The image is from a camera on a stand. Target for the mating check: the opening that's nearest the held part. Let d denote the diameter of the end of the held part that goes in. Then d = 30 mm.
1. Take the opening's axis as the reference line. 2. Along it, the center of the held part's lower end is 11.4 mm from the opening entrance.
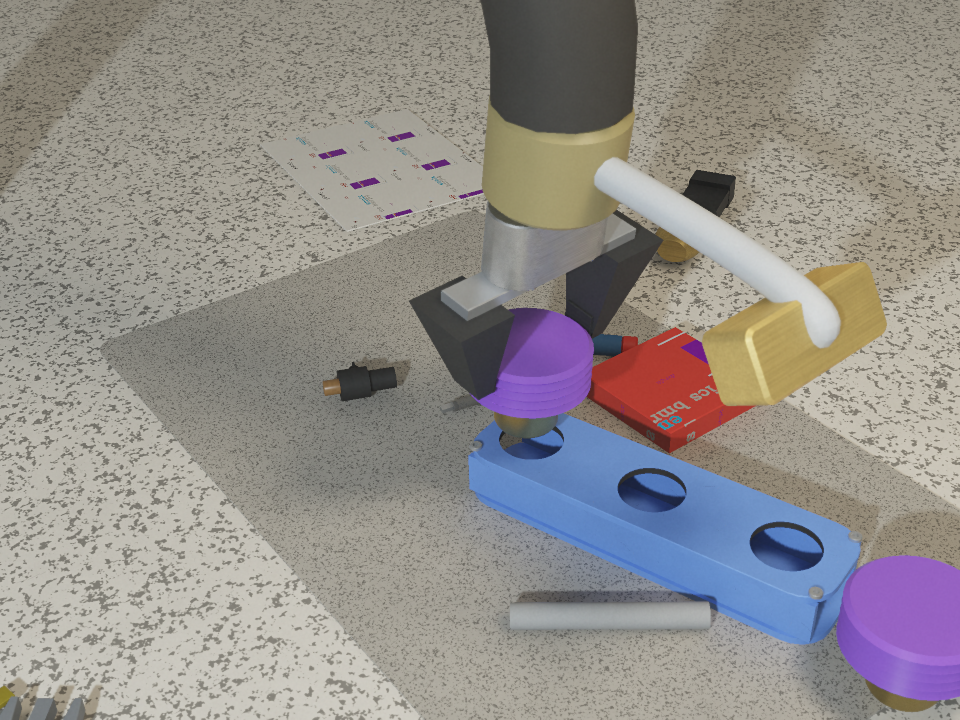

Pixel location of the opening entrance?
(531, 439)

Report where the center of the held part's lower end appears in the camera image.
(525, 418)

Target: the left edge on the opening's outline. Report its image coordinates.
(499, 439)

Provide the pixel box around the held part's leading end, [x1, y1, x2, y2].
[495, 400, 556, 438]

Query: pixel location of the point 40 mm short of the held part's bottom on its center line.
(529, 349)

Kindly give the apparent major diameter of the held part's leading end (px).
60 px

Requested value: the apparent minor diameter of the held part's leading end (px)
38 px

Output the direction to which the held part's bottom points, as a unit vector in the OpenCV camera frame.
[-0.02, 0.80, 0.60]

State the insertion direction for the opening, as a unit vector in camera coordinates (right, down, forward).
[0.02, 0.83, 0.56]

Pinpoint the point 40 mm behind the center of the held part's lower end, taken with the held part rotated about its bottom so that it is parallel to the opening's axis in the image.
(525, 348)

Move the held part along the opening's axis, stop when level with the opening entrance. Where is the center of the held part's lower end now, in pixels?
(525, 438)

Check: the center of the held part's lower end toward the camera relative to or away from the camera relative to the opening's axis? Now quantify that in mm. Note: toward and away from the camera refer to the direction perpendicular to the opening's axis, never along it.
away, 0.9 mm

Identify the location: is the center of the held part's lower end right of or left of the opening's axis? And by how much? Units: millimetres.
left, 2.7 mm

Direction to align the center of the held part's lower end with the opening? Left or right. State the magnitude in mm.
right, 2.7 mm

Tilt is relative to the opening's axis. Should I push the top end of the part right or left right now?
Left
